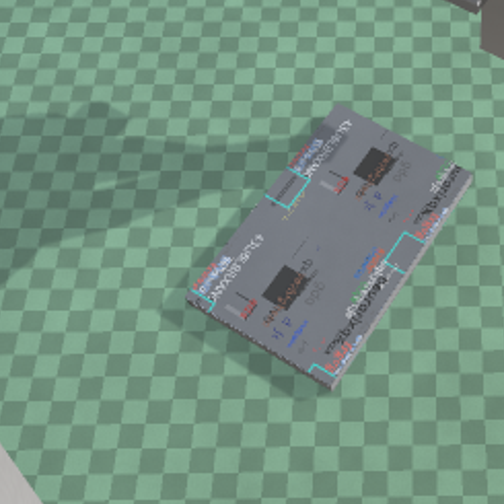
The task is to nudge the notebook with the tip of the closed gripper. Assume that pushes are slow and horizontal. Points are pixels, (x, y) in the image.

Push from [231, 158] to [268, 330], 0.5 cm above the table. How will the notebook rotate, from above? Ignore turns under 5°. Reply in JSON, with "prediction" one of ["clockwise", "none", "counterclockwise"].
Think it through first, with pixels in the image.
In the image, it goes mostly down.
The center of mass is at [335, 237].
The push's line passes left of the center of mass.
Pushing down, left of the center of mass, turns it counterclockwise.
Answer: {"prediction": "counterclockwise"}
